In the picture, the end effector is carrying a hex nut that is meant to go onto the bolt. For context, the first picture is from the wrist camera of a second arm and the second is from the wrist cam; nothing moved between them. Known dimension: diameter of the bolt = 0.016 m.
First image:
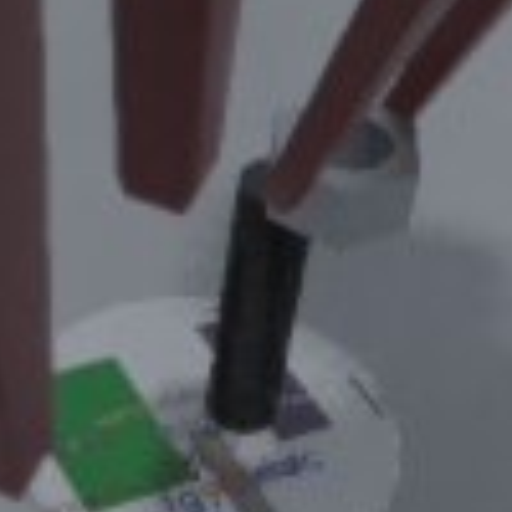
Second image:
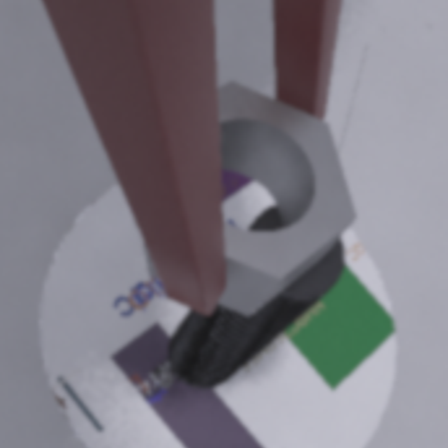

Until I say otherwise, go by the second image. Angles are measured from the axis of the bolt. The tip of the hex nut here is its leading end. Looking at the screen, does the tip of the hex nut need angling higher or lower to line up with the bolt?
Higher

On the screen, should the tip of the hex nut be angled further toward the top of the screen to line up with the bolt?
Yes

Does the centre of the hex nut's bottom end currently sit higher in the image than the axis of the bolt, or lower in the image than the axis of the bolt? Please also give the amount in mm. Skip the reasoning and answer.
2.7 mm higher

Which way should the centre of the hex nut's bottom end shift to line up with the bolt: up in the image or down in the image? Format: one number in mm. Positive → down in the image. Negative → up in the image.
2.7

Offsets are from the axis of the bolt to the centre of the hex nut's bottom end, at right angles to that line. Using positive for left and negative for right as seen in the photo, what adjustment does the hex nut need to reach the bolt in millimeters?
-11.1 mm

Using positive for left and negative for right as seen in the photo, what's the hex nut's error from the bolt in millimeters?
+11.1 mm
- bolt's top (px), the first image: [279, 180]
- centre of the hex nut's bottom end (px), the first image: [335, 198]
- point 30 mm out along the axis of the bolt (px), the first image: [303, 45]
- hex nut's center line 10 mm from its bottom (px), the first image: [343, 156]
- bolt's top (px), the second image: [298, 248]
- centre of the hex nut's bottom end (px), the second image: [226, 220]
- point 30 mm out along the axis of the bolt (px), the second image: [385, 149]
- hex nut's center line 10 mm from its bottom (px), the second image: [246, 186]
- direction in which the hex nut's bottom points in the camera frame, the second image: [-0.30, 0.49, 0.82]
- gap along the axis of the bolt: 0.7 mm
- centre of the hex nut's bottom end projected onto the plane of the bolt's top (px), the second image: [225, 222]
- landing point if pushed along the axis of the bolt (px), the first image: [335, 201]

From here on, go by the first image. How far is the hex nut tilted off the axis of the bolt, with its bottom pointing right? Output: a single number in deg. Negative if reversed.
1
